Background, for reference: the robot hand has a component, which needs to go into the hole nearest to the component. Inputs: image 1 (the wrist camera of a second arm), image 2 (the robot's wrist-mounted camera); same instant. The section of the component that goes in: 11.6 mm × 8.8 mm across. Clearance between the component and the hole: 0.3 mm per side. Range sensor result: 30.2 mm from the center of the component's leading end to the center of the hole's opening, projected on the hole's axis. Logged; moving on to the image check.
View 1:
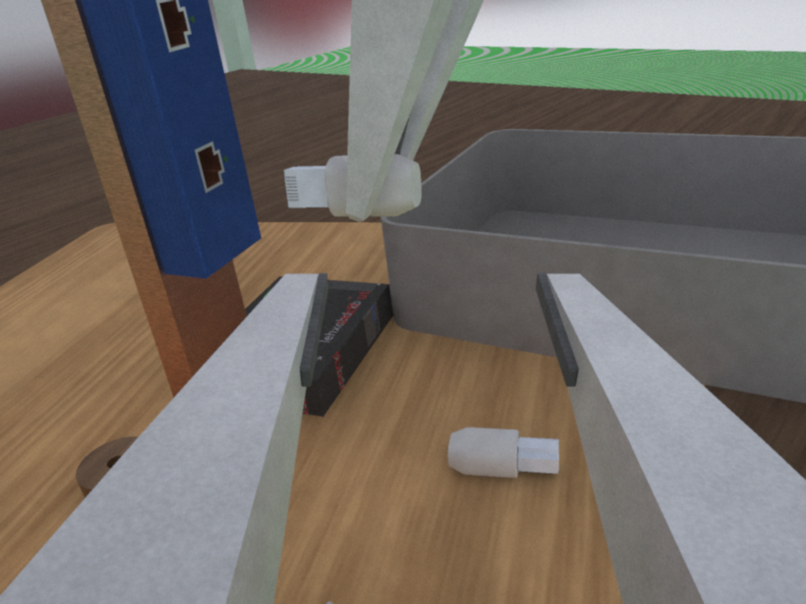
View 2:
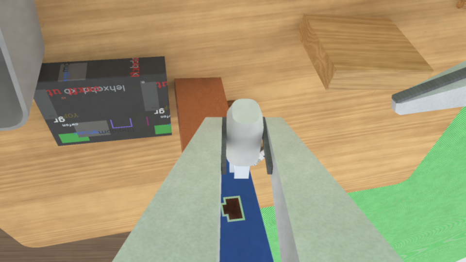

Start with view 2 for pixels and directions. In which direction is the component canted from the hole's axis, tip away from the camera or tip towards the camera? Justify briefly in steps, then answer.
Tip at (240, 168)
30 mm back along its center line: (244, 128)
If it were straight, that would be at (252, 127)
The difference has a component of 3.3 px towards the camera
At about 1.81 px/mm, that's 3.3 / 1.81 = 1.8 mm
Its rear end leans asin(1.8 / 30) = 3° that way, so its tip points away from the camera
Answer: away

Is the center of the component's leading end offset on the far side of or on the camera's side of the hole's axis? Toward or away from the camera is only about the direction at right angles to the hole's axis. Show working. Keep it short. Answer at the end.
View 2: tip at (240, 168), hole at (233, 208)
View 1: tip at (290, 187), hole at (209, 167)
Let g be the gap along the axis, d the offset away from view 2's camera, and s the offset to the right in view 2
s ≈ -2.2 mm
In view 2 it looks 18.9 mm out along the axis: 0.48 g + 0.88 d + 0.01 s = 18.9
In view 1 it looks 24.3 mm out along the axis: 0.77 g - 0.06 d - 0.63 s = 24.3
Solving: g = 30.2 mm, d = 5.1 mm
Answer: far side

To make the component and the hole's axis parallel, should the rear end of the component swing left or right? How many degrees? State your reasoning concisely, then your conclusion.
Tip at (240, 168)
30 mm back along its center line: (244, 128)
If it were straight, that would be at (252, 127)
The difference has a component of 7.3 px left
At about 2.45 px/mm, that's 7.3 / 2.45 = 3.0 mm
Its rear end leans asin(3.0 / 30) = 6° that way, so its tip points right
Answer: right, 6 degrees

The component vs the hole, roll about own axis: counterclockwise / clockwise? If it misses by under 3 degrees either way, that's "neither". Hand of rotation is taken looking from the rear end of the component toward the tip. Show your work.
Across its tip, its midline runs from (231, 168) to (250, 168)
Matched to the hole, that would run from (231, 169) to (249, 166)
So it's rolled about 10° clockwise
Answer: clockwise
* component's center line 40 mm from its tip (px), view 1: (412, 185)
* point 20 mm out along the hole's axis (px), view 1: (260, 168)
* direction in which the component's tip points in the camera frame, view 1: [-0.95, -0.04, 0.30]
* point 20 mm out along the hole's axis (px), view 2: (239, 189)
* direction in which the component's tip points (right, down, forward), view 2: [-0.02, 0.62, 0.78]
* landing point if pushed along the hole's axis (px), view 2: (232, 199)
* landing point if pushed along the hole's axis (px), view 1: (212, 183)
